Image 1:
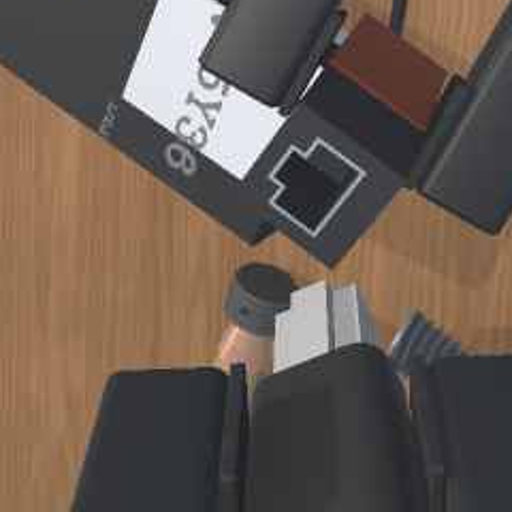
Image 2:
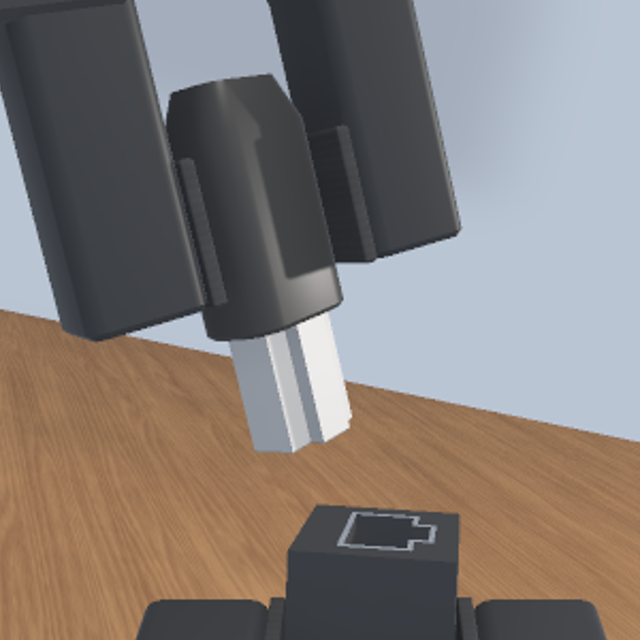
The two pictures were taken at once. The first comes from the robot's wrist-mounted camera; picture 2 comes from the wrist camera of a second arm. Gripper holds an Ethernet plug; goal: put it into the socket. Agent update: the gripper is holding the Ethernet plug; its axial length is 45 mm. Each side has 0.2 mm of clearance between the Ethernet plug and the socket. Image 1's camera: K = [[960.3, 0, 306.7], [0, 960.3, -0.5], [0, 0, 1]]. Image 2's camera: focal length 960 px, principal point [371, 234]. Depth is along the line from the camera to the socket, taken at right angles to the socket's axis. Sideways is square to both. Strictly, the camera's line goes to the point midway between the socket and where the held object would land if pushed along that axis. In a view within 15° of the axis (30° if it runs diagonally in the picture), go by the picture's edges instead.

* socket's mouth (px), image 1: [316, 187]
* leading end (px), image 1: [325, 317]
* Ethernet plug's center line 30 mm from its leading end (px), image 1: [333, 494]
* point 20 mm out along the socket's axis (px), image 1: [273, 263]
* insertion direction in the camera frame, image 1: [0.26, -0.27, 0.93]
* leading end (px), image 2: [304, 435]
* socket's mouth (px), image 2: [380, 530]
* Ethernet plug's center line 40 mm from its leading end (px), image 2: [231, 125]
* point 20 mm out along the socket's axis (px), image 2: [386, 356]
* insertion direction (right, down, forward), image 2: [-0.04, 1.00, -0.01]
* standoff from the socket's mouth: 8.3 mm
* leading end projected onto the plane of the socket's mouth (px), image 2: [302, 501]
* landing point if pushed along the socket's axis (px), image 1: [339, 283]
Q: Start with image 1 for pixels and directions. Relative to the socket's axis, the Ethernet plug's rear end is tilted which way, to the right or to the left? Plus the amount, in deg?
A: right, 15°
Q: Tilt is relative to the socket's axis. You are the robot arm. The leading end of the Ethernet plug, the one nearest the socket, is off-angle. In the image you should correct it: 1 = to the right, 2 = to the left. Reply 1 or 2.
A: 1
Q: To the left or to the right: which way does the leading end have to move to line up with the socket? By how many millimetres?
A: left, 8.8 mm
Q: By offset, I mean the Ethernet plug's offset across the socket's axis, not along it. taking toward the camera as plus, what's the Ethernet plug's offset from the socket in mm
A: -12.1 mm
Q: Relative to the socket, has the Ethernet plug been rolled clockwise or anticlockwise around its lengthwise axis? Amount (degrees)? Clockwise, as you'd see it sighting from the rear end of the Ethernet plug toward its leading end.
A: clockwise, 32°
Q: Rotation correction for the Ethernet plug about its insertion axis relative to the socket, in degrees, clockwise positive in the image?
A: -32
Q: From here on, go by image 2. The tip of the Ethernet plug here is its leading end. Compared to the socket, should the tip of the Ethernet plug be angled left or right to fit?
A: Left.
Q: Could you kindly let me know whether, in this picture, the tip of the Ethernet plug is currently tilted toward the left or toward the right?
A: The tip is tilted toward the right.
